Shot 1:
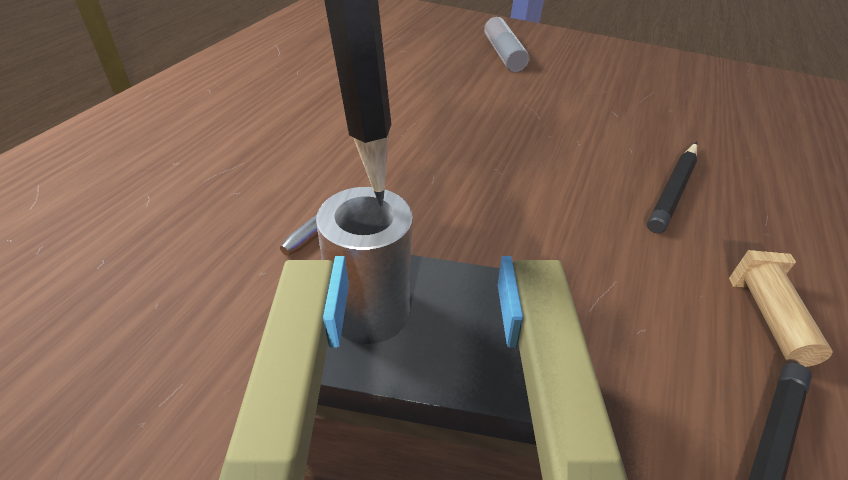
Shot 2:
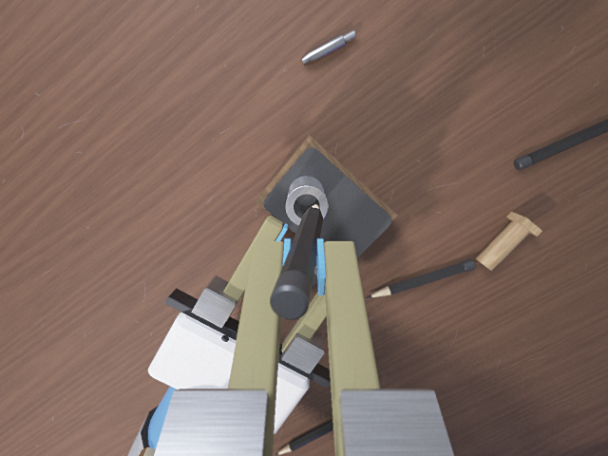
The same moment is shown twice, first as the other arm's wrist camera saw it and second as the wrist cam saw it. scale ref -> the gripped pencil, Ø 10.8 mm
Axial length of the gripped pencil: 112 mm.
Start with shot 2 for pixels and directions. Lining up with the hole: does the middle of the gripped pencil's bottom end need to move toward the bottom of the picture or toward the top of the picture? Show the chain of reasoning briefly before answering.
Leading end at (316, 204), hole at (306, 207)
Gap along the axis ≈ 0.2 mm
Pushed straight in, it lands at (316, 204)
Its miss has a component of 2.3 px toward the top of the picture
Scale that way ≈ 1.59 px/mm
Offset = 2.3 / 1.59 = 1.4 mm
Answer: Down
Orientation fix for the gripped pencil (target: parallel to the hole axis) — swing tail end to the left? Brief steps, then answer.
Leading end at (316, 204)
50 mm back along its center line: (309, 231)
If it were straight, that would be at (320, 230)
The difference has a component of 11.5 px to the left
At about 2.18 px/mm, that's 11.5 / 2.18 = 5.3 mm
Its tail end leans asin(5.3 / 50) = 6° that way, so its leading end points to the right
Answer: No
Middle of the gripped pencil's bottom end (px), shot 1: (381, 204)
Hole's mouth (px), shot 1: (364, 215)
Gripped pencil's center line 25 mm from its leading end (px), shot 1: (370, 130)
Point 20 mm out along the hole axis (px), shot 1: (361, 153)
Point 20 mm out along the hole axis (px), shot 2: (307, 215)
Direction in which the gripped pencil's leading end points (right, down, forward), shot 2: [0.11, -0.31, 0.94]
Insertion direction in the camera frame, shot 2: [0.00, -0.30, 0.95]
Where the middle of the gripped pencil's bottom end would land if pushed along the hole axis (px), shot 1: (381, 205)
